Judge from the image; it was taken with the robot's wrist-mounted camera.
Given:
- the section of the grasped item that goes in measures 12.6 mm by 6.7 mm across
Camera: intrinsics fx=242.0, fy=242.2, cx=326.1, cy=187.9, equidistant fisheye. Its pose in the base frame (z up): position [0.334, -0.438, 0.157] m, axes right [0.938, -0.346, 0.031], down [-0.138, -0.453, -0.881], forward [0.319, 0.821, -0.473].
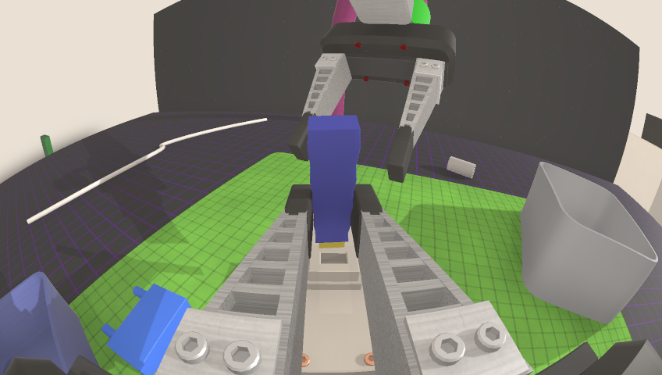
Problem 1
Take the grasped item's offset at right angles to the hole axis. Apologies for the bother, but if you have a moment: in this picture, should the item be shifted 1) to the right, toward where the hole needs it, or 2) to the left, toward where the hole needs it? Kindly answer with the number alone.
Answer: 1
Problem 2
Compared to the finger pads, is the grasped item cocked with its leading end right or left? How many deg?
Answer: right, 1°
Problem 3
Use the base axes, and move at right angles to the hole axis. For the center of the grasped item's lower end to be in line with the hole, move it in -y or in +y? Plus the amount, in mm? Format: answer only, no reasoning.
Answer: +y, 3.0 mm
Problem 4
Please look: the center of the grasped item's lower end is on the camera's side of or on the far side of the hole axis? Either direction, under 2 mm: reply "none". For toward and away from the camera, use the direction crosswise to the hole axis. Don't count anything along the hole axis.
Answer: camera's side
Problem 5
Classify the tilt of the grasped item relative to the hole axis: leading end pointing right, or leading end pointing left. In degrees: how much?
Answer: right, 1°
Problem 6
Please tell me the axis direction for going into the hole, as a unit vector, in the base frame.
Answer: [0.00, 0.00, -1.00]
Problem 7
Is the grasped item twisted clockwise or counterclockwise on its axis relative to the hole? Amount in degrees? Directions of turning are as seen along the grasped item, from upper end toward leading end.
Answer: counterclockwise, 2°
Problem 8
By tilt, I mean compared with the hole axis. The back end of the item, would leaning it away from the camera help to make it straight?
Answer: Yes
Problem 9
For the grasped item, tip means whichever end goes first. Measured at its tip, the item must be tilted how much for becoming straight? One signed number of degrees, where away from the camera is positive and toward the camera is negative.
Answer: -21°
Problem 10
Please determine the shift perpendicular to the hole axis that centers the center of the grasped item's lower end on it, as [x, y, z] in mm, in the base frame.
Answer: [3.2, 3.0, 0.0]
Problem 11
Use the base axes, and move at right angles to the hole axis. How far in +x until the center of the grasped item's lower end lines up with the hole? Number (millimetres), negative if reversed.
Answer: 3.2
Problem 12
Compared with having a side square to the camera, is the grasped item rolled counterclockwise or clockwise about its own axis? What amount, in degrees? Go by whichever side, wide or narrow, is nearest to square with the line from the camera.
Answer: counterclockwise, 4°
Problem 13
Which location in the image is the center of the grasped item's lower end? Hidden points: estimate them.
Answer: (331, 242)
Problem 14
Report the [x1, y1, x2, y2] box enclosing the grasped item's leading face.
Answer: [319, 236, 343, 248]
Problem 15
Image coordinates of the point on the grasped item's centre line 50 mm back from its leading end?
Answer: (332, 172)
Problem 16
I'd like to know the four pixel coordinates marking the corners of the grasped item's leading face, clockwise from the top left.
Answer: (319, 237), (342, 236), (343, 247), (319, 248)
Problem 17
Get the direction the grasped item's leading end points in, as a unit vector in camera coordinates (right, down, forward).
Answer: [0.01, 0.66, 0.75]
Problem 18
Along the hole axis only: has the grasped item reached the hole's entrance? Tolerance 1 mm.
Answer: no
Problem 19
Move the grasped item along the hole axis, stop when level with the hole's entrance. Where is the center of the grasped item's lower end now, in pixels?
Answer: (330, 262)
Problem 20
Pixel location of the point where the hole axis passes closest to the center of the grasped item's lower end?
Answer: (335, 237)
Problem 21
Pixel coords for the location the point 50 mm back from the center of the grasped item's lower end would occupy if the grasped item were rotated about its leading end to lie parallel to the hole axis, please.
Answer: (336, 146)
